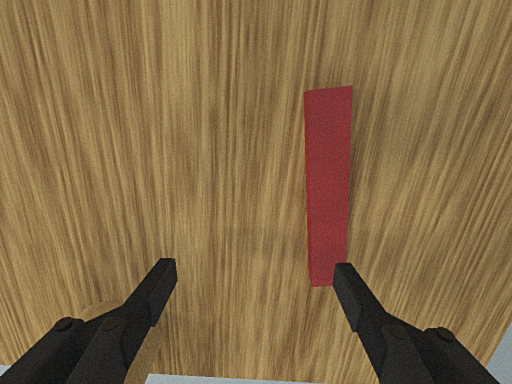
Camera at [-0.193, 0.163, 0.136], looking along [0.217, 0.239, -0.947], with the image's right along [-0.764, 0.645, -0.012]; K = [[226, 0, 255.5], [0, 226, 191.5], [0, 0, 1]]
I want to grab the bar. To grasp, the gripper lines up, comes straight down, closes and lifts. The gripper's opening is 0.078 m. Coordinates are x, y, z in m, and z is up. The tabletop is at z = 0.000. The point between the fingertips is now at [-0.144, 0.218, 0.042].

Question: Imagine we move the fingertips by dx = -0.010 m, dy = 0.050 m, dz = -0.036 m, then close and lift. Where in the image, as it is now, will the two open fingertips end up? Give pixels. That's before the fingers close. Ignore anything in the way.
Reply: [257, 274] and [370, 277]

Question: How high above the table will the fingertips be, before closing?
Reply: 0.006 m

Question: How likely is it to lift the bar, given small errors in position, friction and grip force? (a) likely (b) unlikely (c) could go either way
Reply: a
